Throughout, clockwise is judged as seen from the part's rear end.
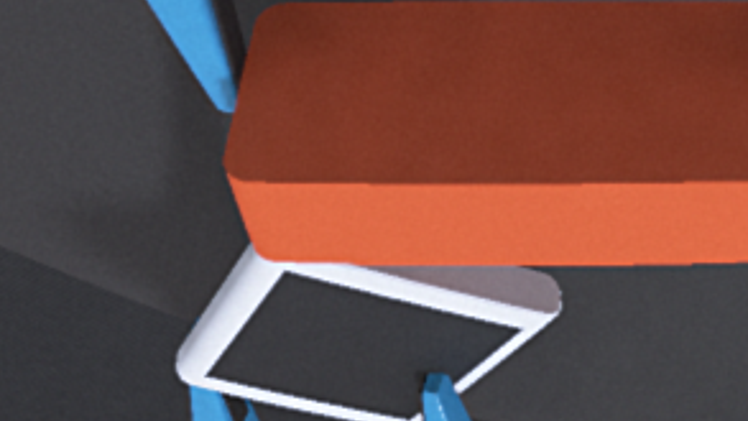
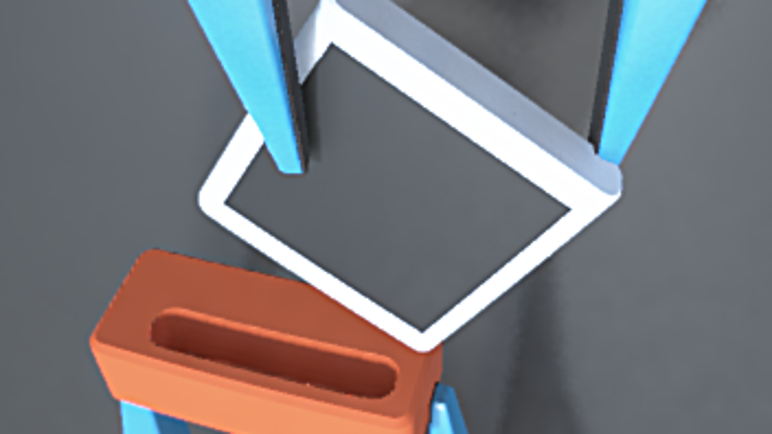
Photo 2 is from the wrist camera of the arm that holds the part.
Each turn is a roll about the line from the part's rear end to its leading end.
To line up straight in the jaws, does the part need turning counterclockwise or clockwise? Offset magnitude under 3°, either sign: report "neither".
Counterclockwise
